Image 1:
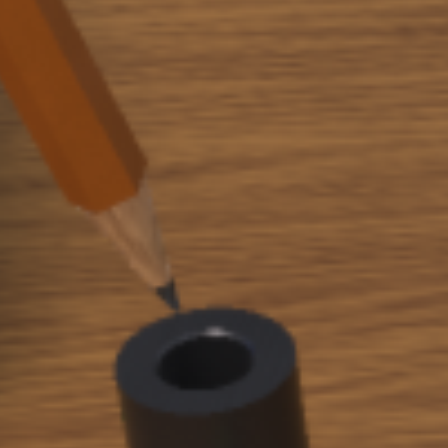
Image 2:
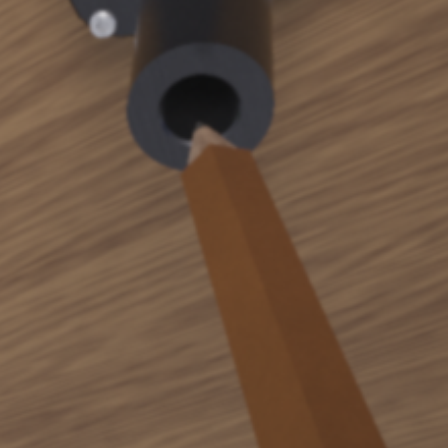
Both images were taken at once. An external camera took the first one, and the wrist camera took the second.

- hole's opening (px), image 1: [205, 360]
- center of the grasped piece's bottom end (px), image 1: [176, 309]
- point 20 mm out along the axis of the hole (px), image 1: [185, 223]
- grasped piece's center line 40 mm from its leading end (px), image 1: [46, 68]
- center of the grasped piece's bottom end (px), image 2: [199, 125]
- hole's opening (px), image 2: [199, 111]
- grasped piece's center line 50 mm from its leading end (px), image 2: [255, 279]
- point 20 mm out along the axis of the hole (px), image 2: [195, 191]
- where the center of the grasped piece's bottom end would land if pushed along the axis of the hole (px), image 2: [201, 86]
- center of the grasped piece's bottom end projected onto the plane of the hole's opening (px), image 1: [186, 378]
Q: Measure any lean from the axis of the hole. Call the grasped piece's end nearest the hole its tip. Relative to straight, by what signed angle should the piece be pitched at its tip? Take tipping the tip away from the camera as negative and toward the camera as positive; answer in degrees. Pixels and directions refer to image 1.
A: +8°
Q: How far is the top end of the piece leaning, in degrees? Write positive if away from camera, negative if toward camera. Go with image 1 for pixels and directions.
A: -8°
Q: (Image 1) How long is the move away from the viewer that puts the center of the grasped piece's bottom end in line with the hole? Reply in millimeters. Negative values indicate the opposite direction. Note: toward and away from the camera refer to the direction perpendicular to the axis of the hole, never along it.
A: 3.3
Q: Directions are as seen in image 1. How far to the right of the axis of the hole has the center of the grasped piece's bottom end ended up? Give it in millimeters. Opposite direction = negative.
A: -2.6
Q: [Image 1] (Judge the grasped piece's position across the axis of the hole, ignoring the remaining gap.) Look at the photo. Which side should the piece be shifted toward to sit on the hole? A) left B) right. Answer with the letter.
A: B
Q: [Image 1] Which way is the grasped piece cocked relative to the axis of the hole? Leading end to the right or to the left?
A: right
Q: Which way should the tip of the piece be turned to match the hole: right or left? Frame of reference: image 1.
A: Left
